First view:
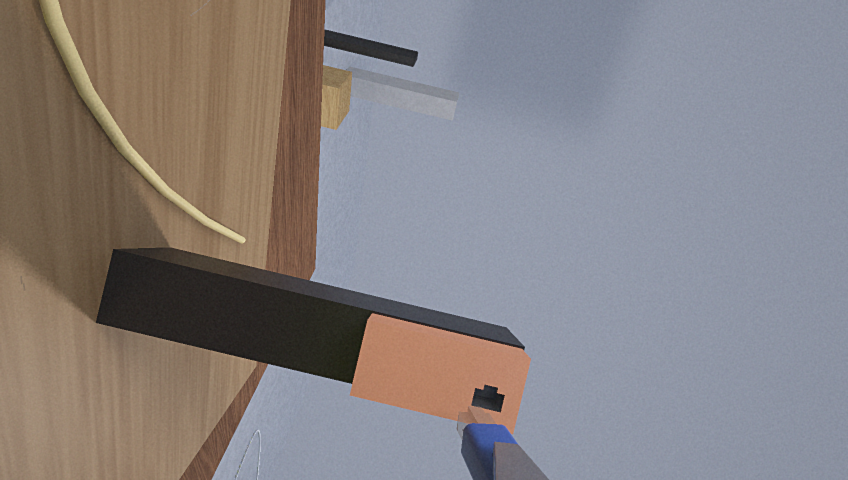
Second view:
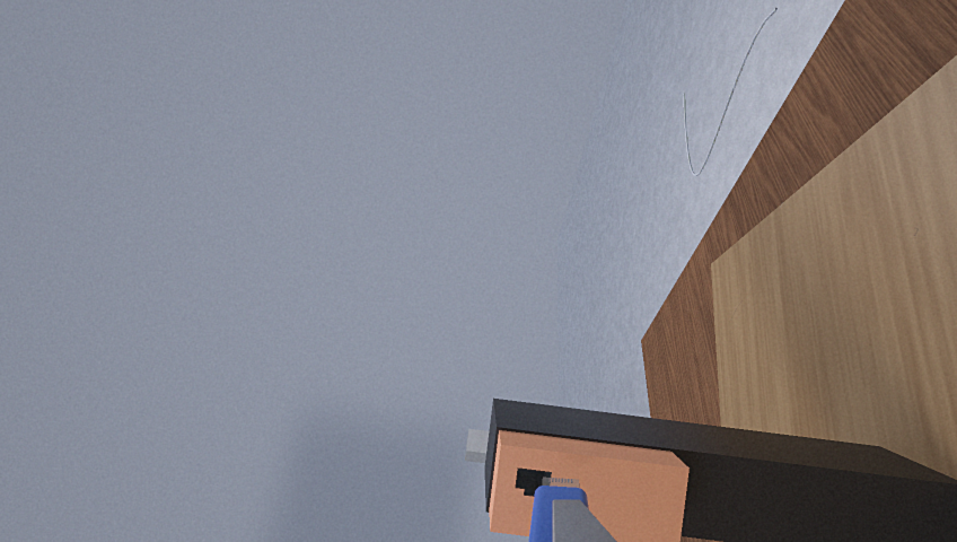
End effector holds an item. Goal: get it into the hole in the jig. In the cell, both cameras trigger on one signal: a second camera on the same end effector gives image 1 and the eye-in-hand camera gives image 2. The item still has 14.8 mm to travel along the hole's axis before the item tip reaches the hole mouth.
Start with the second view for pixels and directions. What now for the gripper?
Swing the item's rear end 8° to the right and 5° away from the viewer, pivoting on its tip. Turn it 7° clockwise, as seen from its rear end. Shift the item 8.0 mm to the left and 0.9 mm away from the viewer. Then slide it straight in.
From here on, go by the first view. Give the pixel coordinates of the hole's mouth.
(488, 400)
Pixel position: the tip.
(472, 420)
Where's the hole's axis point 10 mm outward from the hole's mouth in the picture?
(491, 409)
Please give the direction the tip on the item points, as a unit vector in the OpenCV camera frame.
[-0.15, -0.06, 0.99]
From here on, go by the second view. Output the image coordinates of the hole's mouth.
(533, 480)
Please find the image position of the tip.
(560, 488)
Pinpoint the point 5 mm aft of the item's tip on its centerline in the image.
(560, 494)
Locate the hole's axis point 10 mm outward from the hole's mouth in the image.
(536, 492)
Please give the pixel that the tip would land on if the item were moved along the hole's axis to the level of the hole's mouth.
(554, 470)
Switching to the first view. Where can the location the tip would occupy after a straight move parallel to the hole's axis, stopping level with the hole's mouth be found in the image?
(468, 406)
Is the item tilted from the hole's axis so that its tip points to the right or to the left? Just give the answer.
Left
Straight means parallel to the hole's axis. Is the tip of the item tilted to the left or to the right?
The tip is tilted to the left.
